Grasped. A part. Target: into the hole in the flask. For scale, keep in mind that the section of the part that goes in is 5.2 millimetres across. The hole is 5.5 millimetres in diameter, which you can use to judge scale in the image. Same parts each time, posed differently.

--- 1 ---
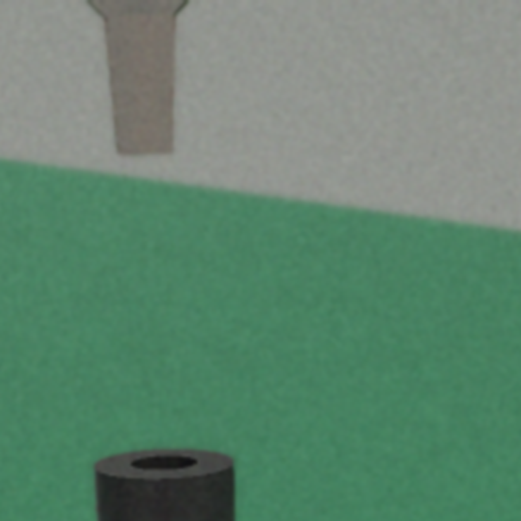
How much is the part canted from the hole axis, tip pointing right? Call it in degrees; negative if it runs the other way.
0
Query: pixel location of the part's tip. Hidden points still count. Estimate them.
(145, 155)
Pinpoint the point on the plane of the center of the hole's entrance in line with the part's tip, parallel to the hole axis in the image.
(157, 471)
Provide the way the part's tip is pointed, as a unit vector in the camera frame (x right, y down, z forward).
[0.03, 0.96, 0.29]
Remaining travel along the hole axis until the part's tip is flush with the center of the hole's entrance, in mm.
24 mm

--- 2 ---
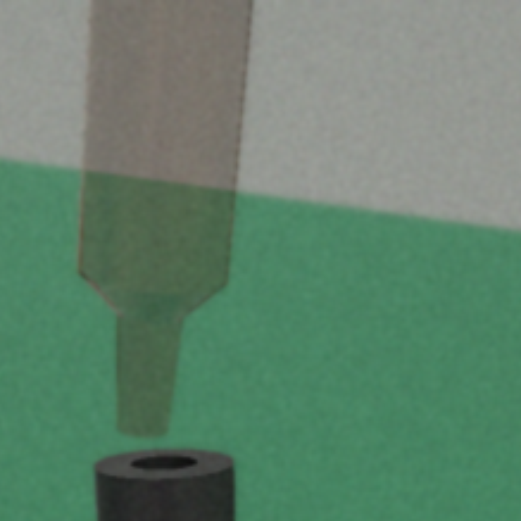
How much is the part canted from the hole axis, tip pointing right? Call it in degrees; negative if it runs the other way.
-6
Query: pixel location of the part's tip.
(142, 429)
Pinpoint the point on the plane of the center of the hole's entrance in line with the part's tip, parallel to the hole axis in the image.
(144, 464)
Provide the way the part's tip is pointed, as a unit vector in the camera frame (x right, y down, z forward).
[-0.08, 0.91, 0.42]
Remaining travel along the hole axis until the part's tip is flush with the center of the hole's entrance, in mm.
3 mm

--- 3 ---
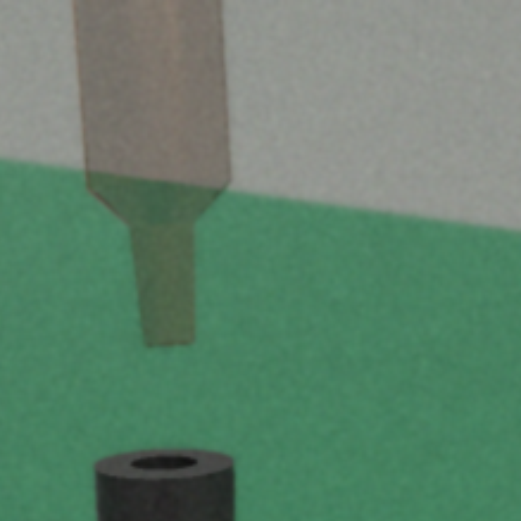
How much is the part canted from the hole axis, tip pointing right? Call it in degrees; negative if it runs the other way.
2
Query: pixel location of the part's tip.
(169, 344)
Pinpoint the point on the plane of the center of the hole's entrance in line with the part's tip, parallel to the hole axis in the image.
(173, 456)
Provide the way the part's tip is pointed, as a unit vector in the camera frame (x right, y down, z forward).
[0.06, 0.98, 0.21]
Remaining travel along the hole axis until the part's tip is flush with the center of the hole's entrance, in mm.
9 mm

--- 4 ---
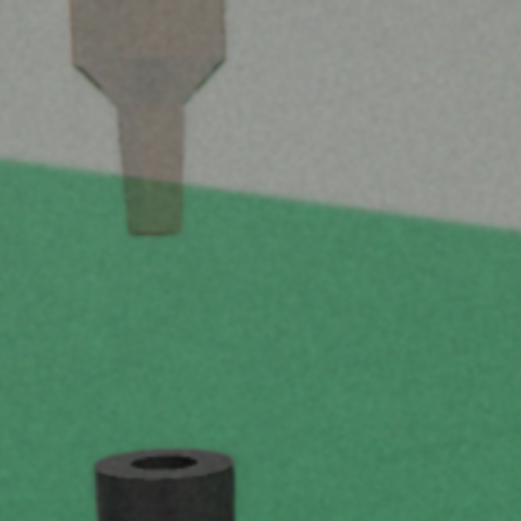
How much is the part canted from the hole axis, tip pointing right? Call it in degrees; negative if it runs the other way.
0
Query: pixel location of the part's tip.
(155, 234)
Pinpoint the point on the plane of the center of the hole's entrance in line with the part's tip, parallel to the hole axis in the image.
(164, 462)
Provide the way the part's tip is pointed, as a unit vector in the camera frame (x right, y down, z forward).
[0.03, 0.96, 0.29]
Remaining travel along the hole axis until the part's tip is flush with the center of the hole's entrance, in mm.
18 mm

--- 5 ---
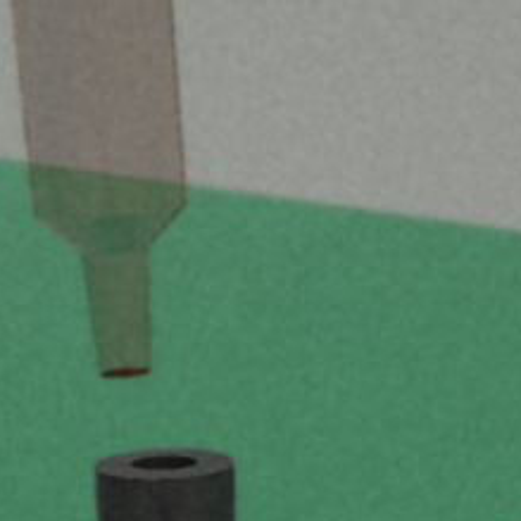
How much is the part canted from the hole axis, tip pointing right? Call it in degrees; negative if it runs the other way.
3
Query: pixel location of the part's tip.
(125, 372)
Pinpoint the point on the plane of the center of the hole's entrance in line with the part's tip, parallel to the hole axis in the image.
(130, 469)
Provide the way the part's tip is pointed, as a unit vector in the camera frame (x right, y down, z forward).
[0.07, 0.94, 0.35]
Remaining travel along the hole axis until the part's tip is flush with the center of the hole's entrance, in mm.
8 mm

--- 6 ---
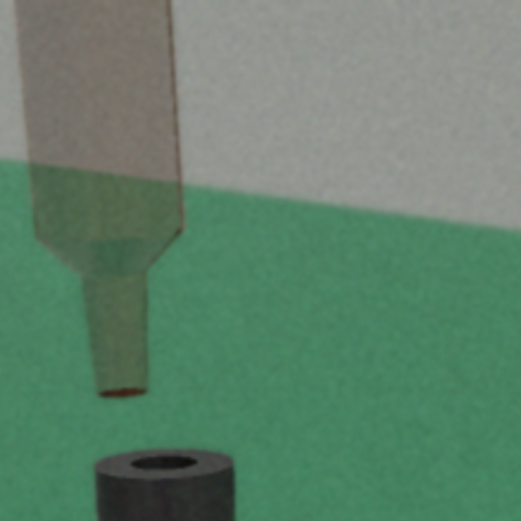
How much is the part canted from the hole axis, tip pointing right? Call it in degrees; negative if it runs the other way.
2
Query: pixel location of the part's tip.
(122, 393)
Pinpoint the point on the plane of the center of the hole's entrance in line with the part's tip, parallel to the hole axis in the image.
(126, 464)
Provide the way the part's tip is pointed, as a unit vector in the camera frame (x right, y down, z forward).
[0.06, 0.95, 0.32]
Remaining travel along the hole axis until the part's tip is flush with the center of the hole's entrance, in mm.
6 mm

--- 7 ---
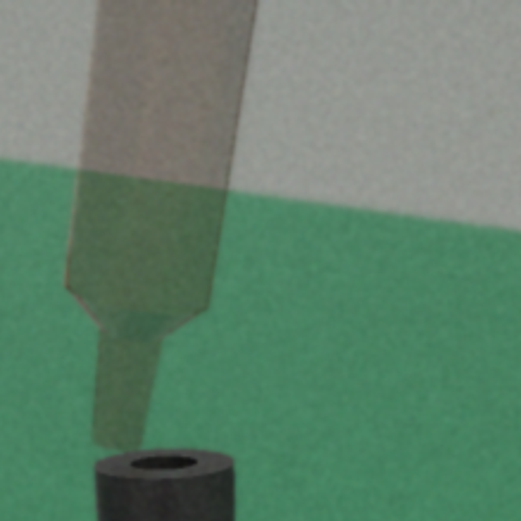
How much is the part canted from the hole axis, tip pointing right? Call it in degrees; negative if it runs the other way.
-10
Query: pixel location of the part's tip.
(116, 442)
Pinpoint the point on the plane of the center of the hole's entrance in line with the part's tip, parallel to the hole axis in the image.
(117, 459)
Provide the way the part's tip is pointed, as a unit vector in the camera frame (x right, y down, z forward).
[-0.16, 0.90, 0.40]
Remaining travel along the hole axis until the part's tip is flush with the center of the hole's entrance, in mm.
1 mm

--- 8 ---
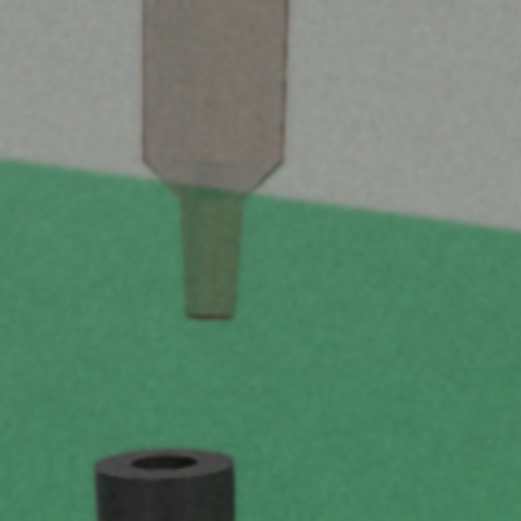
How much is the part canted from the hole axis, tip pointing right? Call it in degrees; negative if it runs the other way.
-2
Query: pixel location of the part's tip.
(210, 317)
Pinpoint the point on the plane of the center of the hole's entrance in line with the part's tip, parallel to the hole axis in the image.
(213, 445)
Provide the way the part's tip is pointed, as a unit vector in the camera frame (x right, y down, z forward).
[-0.02, 0.96, 0.29]
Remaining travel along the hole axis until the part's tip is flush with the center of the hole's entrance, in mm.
11 mm
